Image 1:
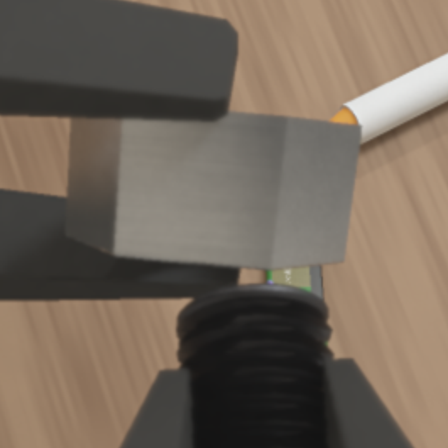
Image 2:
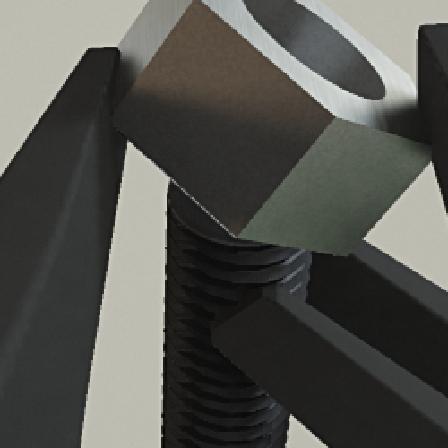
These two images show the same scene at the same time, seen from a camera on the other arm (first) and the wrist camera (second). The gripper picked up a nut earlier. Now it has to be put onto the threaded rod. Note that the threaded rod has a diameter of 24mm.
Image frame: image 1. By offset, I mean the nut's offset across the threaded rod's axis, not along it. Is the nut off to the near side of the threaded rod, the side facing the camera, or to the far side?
far
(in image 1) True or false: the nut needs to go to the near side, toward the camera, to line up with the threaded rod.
True
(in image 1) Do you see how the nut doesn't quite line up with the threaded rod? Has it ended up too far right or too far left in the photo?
It's ended up too far left.
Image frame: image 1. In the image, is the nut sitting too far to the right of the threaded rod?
No
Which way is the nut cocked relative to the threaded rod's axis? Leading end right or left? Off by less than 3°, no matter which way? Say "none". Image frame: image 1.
left
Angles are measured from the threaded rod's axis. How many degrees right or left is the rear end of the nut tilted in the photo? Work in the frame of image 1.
8.4° right.
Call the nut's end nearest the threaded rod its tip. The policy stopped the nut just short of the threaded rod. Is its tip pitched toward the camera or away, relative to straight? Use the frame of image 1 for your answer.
Its tip is pitched away from the camera.
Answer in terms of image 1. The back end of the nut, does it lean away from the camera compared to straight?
No
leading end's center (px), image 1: (203, 249)
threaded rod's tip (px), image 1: (252, 313)
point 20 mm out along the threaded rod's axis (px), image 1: (245, 194)
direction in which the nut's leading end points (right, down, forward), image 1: [-0.08, 0.94, 0.32]
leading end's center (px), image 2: (226, 152)
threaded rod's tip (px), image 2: (243, 189)
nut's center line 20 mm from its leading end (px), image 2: (312, 42)
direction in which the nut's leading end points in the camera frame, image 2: [-0.55, 0.72, 0.42]
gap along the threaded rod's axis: 12.7 mm
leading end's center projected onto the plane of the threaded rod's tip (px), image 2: (222, 219)
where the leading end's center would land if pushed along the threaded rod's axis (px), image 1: (206, 324)
